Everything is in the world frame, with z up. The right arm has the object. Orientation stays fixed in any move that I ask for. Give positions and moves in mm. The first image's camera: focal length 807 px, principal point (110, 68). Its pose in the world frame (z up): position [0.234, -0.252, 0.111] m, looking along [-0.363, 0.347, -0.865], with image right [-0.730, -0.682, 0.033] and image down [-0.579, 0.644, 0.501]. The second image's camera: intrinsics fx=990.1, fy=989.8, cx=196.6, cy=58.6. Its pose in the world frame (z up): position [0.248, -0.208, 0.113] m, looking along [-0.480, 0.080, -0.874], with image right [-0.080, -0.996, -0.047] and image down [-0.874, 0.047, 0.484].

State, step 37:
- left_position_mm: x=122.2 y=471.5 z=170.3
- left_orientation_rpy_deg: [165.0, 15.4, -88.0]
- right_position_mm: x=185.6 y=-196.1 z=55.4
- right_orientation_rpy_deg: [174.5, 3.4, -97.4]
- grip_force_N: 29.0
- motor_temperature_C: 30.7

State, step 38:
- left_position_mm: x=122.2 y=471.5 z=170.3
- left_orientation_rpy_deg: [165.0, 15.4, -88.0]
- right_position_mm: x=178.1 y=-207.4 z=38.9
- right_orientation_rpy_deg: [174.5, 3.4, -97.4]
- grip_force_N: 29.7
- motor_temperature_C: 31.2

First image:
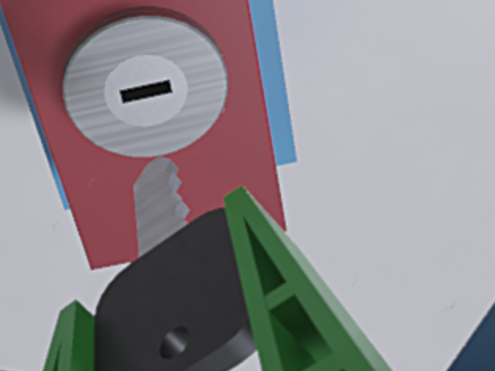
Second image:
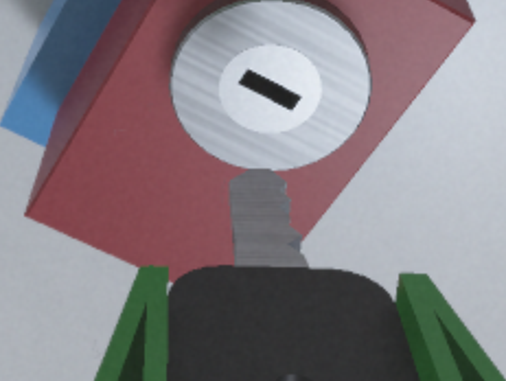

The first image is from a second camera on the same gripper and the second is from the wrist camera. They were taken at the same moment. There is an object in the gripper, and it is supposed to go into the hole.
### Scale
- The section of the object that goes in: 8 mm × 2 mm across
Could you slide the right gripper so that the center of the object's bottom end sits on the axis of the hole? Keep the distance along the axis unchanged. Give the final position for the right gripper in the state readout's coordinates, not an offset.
x=180.4 y=-209.0 z=38.9

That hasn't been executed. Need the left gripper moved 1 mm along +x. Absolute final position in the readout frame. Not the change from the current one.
x=123.2 y=471.5 z=170.3
